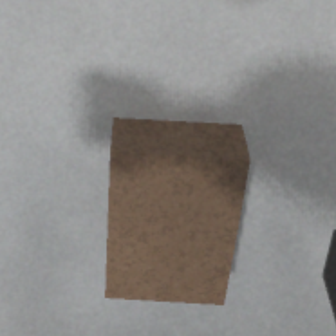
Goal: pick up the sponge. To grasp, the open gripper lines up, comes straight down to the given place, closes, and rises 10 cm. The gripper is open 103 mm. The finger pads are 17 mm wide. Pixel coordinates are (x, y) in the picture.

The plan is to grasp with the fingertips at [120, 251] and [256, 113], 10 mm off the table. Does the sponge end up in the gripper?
No.
